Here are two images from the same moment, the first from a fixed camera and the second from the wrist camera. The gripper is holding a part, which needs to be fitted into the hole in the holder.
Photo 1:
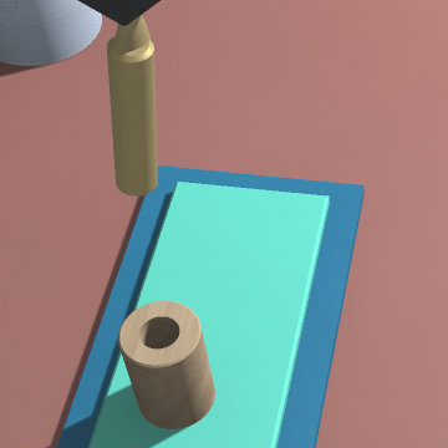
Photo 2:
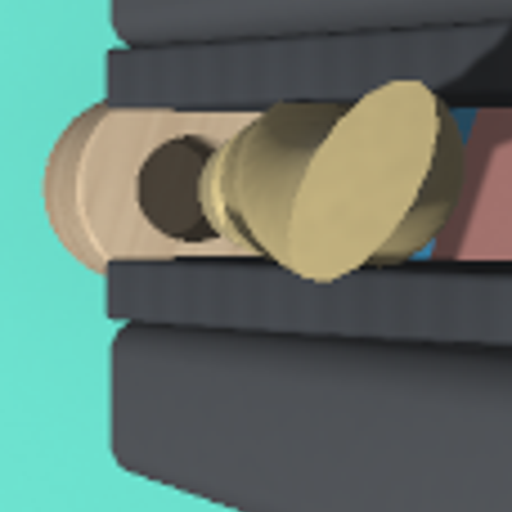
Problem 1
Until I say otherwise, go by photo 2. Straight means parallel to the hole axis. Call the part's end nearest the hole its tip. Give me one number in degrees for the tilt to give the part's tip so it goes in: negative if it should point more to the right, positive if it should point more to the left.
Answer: +7.9°
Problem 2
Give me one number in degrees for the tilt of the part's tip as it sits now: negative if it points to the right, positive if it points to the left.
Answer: -7.9°
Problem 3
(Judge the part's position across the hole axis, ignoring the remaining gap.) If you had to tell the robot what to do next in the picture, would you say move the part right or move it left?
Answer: I'd say move it right.
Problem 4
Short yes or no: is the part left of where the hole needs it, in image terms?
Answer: Yes
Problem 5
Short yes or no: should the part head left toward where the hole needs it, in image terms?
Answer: No
